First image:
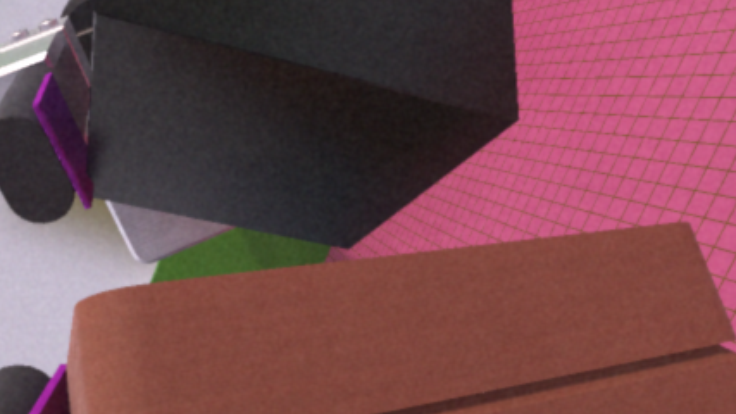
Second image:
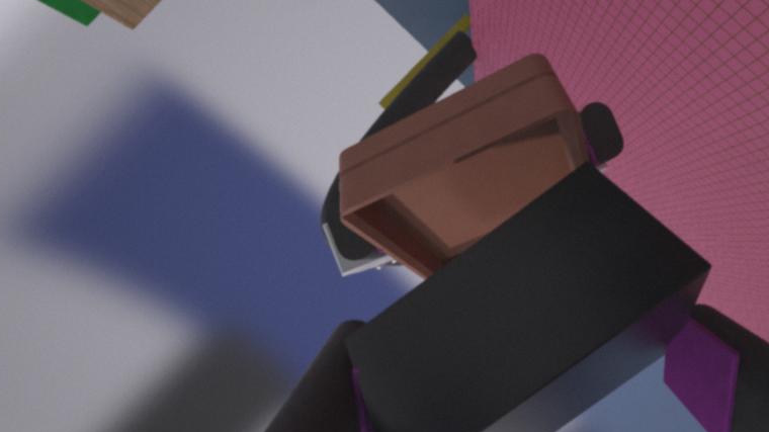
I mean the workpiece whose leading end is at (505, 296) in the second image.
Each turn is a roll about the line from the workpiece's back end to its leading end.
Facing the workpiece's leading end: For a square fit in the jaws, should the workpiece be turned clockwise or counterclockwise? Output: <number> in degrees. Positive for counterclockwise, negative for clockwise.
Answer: 23
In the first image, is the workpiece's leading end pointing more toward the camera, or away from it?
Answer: Toward
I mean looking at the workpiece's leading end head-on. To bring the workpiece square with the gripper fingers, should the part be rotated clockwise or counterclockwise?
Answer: Counterclockwise
